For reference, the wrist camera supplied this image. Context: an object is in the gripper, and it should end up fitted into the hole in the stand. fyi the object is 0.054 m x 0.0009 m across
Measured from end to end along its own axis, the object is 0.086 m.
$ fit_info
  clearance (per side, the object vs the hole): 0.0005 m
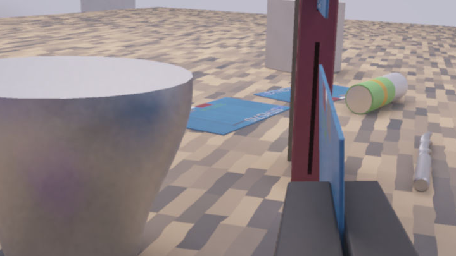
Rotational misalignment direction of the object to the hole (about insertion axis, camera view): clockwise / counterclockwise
counterclockwise

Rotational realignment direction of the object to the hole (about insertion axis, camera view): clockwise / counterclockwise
clockwise

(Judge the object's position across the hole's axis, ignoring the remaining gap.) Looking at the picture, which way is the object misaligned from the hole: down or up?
Down

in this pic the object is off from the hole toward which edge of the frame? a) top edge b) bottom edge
b

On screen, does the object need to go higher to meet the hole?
Yes

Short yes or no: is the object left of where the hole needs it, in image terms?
No

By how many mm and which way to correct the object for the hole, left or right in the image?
1.1 mm left
